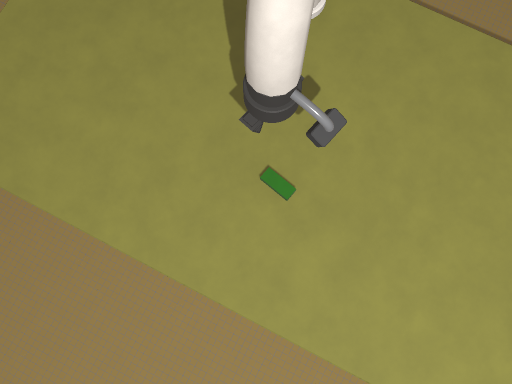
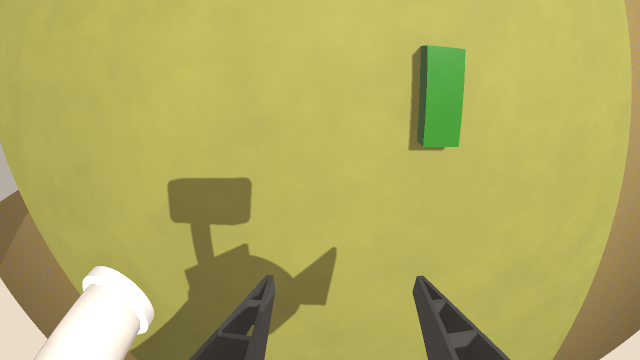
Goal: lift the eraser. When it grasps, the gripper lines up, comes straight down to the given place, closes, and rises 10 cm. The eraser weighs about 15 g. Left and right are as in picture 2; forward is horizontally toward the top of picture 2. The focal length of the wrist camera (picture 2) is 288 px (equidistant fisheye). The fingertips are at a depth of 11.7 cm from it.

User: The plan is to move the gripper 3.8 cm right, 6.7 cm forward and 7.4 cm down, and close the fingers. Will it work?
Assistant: No
